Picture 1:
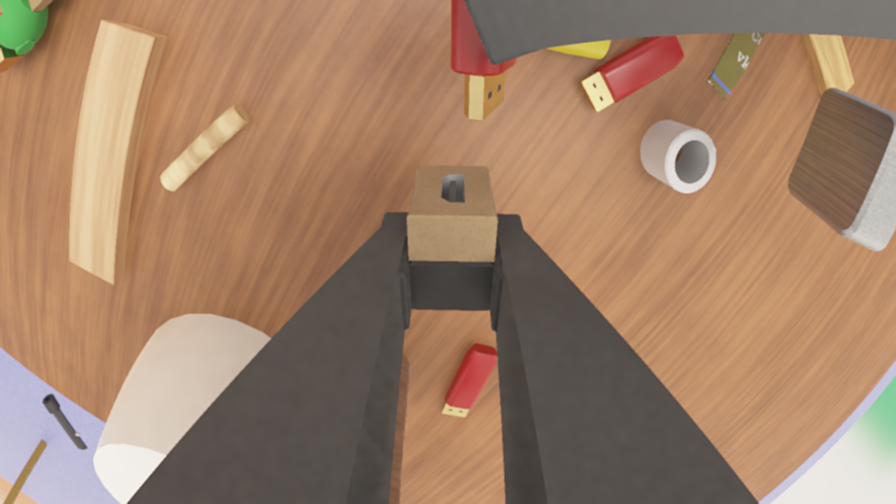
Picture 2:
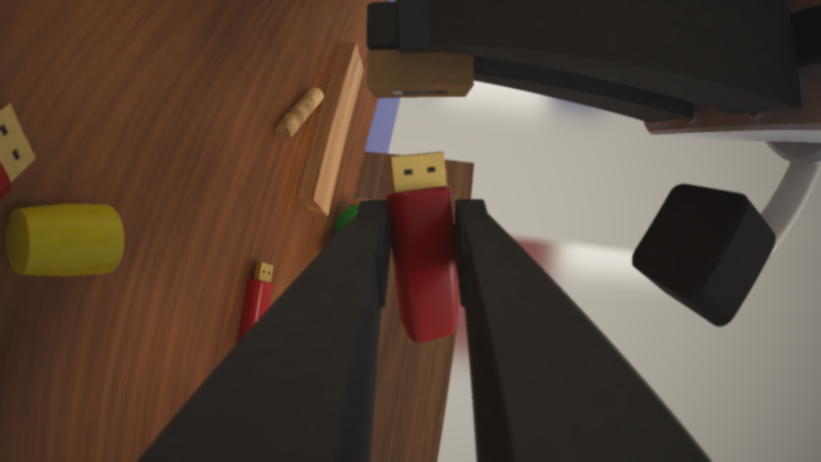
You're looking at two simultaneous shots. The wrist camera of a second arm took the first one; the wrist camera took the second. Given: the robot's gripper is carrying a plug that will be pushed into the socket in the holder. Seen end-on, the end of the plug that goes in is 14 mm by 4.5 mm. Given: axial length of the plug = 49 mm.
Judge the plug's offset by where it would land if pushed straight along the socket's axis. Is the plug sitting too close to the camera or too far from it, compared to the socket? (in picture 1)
Too far
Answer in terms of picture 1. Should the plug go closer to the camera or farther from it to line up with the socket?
Closer
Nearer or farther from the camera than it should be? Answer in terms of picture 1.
farther
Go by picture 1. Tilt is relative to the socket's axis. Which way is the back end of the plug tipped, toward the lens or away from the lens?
Toward the lens
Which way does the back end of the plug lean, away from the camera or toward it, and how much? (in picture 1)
Toward the camera, 4.6 degrees.
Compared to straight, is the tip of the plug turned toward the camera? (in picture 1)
No
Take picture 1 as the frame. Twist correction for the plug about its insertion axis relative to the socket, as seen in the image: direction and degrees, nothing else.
counterclockwise 22.2°
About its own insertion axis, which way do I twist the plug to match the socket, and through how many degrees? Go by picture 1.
Counterclockwise, through 22.2 degrees.
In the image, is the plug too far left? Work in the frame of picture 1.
No
